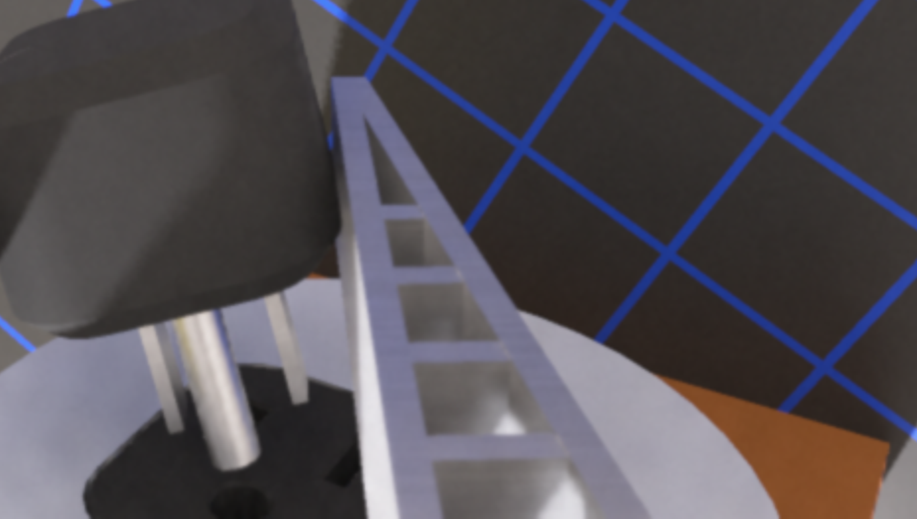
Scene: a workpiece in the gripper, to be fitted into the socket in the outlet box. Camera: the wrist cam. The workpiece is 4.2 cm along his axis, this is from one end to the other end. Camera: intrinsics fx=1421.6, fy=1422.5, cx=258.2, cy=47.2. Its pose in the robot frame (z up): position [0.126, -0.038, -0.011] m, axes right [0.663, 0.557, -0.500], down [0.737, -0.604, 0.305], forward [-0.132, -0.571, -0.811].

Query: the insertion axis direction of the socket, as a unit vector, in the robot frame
[0.63, -0.77, 0.00]
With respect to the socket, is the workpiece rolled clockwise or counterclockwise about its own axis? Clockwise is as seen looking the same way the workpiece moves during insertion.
counterclockwise
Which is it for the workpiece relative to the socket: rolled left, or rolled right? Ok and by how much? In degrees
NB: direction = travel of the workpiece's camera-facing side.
31 degrees right
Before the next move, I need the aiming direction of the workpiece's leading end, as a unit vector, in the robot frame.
[0.84, -0.55, -0.01]
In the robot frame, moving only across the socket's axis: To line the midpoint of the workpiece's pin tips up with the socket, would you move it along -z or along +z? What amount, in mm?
2.9 mm -z
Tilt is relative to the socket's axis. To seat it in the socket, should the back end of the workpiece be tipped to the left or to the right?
right
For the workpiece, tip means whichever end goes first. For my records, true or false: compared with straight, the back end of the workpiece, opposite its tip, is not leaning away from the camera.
False
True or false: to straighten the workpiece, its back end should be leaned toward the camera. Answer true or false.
true
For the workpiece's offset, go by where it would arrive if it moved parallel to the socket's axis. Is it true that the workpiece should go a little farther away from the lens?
Yes
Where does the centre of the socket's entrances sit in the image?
(270,468)
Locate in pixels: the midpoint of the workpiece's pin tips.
(239,430)
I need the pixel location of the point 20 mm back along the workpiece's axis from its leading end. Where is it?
(185,242)
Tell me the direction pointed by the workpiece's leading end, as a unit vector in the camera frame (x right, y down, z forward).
[0.25, 0.95, 0.21]
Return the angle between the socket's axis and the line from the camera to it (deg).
53
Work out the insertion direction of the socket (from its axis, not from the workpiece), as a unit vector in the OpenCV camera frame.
[-0.01, 0.93, 0.36]
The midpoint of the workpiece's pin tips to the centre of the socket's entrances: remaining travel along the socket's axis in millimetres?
5.7 mm
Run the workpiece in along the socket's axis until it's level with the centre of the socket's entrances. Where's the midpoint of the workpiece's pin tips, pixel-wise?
(239,478)
